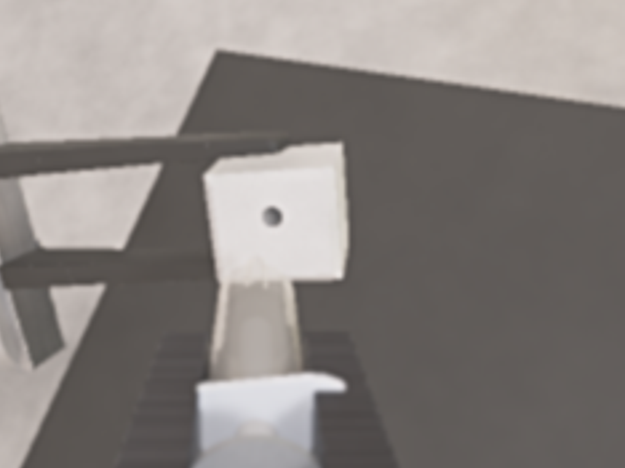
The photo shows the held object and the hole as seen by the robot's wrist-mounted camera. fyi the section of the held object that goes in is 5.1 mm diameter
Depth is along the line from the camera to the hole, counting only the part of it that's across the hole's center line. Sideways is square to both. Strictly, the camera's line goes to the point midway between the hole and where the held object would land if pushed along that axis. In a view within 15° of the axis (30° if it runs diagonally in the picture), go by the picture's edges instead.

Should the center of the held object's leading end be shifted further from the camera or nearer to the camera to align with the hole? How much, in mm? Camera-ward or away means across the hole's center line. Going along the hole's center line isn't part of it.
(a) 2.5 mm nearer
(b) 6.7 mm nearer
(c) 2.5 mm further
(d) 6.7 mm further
b
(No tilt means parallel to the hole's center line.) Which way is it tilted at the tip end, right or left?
left
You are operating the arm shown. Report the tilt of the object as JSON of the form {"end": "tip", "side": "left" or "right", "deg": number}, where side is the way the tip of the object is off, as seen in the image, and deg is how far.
{"end": "tip", "side": "left", "deg": 9.0}
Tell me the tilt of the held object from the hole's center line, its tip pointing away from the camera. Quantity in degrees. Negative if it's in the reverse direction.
4.8
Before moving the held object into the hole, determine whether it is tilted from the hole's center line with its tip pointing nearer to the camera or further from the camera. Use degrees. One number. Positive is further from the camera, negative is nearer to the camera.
4.8
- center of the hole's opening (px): [272, 217]
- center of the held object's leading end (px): [256, 263]
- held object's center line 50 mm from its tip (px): [256, 358]
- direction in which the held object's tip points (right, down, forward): [0.00, -0.37, 0.93]
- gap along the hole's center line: 17.8 mm
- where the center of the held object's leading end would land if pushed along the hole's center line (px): [267, 240]
